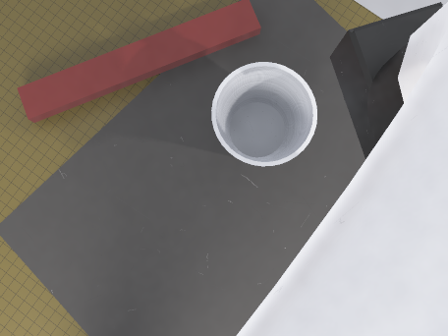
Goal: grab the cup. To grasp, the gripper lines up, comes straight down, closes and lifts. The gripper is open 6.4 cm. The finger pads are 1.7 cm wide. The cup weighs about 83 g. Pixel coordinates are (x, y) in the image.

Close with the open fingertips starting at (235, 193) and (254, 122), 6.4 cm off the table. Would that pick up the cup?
Yes.
